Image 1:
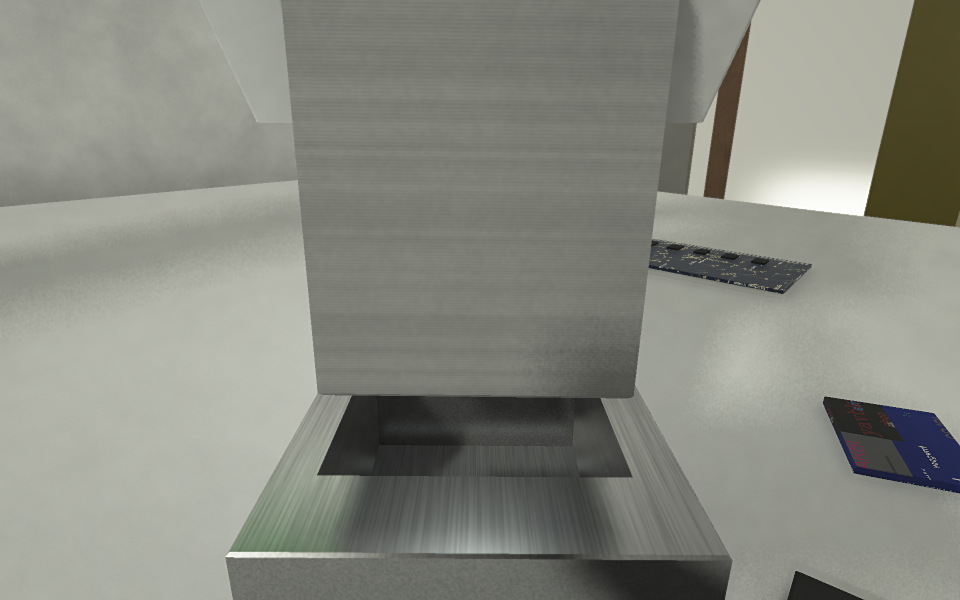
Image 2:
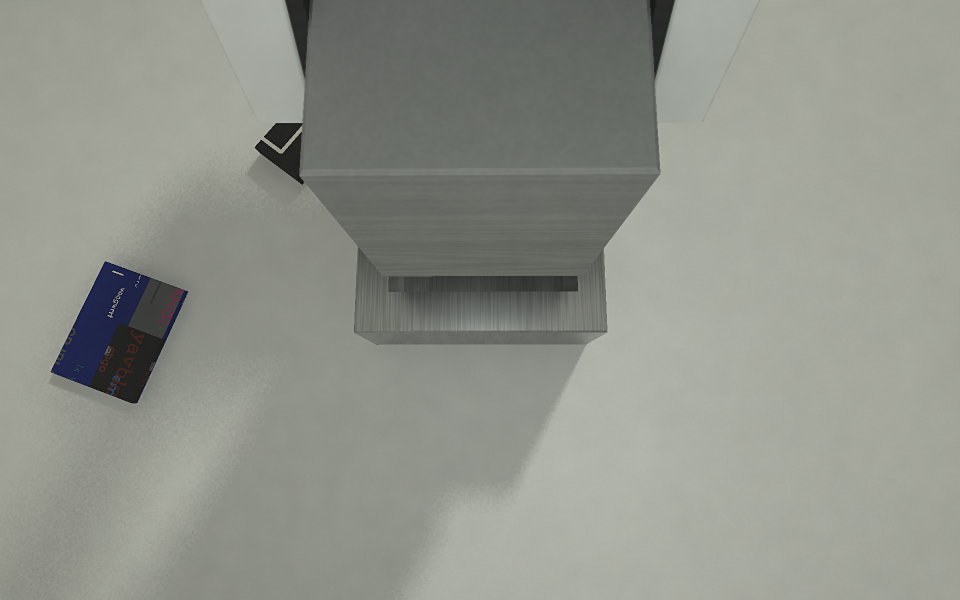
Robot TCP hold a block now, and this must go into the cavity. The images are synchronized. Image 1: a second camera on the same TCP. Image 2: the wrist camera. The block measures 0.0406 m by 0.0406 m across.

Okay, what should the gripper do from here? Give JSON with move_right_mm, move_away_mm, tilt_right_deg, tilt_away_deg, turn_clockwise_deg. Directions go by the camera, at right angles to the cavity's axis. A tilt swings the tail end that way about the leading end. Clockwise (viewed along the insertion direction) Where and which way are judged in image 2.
{"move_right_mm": 0.0, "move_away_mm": 0.0, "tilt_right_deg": 0, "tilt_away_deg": 0, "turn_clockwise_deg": 0}
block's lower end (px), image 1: x=476, y=337
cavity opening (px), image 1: x=476, y=398
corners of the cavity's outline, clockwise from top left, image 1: x=373, y=346, x=579, y=347, x=633, y=477, x=316, y=475
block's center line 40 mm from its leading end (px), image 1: x=479, y=73
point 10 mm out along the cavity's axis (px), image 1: x=476, y=344
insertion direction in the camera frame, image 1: [-0.01, 0.94, 0.33]
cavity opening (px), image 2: x=482, y=201
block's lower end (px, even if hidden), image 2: x=482, y=182
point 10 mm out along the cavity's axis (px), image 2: x=482, y=184
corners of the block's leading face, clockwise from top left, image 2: x=391, y=97, x=573, y=95, x=579, y=273, x=386, y=274
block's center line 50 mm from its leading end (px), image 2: x=479, y=24
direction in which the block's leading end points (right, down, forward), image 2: [0.01, 0.18, 0.98]
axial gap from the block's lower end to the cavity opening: 11 mm
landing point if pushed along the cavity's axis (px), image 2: x=482, y=201
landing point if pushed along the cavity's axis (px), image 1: x=476, y=398
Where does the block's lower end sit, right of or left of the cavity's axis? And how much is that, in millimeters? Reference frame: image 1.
0 mm
